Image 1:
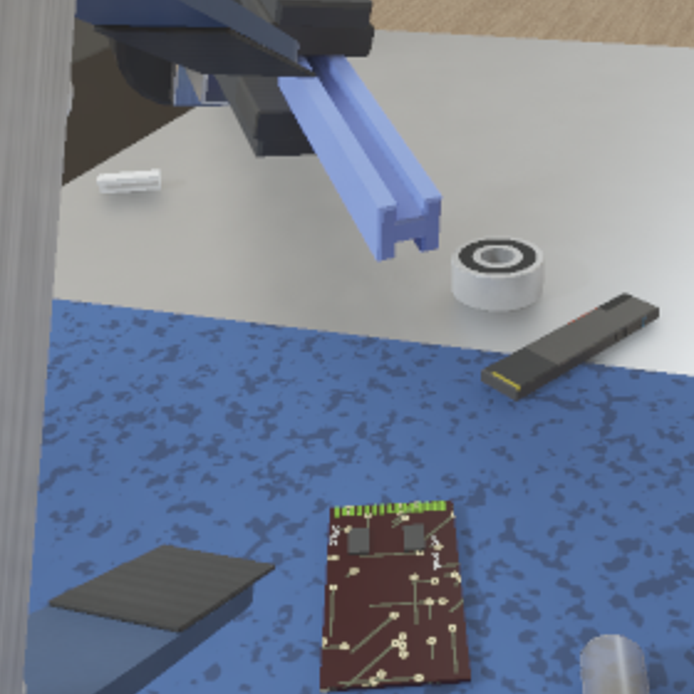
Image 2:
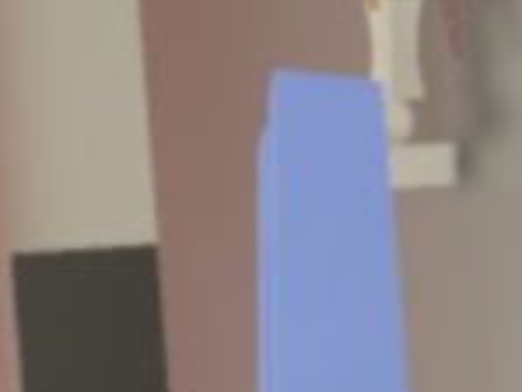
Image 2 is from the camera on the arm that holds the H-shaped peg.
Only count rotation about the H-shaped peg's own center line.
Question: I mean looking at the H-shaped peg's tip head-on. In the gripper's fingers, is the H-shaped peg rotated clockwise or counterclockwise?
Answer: Counterclockwise
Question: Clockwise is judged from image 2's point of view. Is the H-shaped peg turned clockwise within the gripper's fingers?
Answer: Yes
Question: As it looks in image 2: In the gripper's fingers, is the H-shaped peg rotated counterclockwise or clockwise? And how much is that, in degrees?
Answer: Clockwise, 9.7 deg
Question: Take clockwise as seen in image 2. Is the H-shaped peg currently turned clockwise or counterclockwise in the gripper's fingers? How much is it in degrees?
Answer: Clockwise, 9.7 deg
